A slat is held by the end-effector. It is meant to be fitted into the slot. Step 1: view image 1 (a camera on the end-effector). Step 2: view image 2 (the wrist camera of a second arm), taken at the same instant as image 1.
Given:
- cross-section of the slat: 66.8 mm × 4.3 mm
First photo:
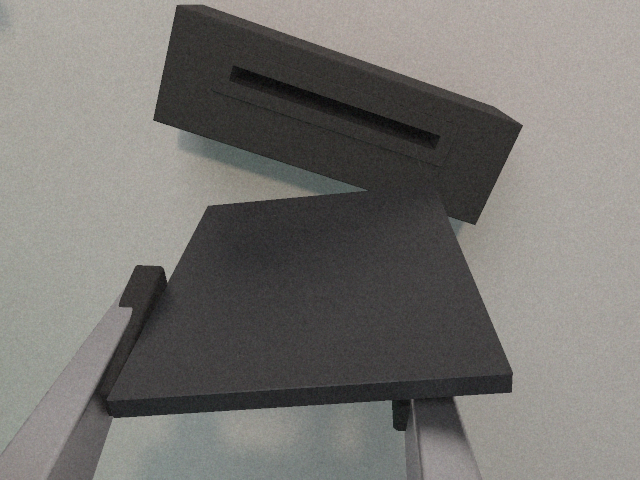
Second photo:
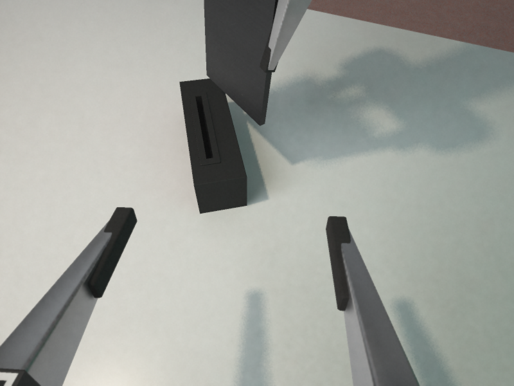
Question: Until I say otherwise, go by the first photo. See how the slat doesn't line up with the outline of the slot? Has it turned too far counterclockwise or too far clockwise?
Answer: counterclockwise
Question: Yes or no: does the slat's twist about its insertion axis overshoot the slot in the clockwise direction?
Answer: No
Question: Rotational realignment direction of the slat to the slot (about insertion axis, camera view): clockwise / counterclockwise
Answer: clockwise
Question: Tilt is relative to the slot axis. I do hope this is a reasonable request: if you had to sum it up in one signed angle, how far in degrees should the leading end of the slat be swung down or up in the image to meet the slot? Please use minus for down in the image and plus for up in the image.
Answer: -4.0°
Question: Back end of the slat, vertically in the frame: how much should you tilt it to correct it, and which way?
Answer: 4.0°, up
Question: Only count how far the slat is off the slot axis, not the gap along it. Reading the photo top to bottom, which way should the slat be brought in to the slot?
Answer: Toward the top
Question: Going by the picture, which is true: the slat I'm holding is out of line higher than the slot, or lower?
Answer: lower
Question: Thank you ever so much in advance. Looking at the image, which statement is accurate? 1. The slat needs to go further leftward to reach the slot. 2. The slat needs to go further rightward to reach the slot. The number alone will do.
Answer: 2
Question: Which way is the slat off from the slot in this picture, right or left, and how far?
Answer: Left, 4.5 mm
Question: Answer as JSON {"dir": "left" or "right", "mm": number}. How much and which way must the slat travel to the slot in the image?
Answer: {"dir": "right", "mm": 4.5}
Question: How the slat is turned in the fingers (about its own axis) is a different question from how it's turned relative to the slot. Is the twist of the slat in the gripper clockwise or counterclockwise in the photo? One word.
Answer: counterclockwise
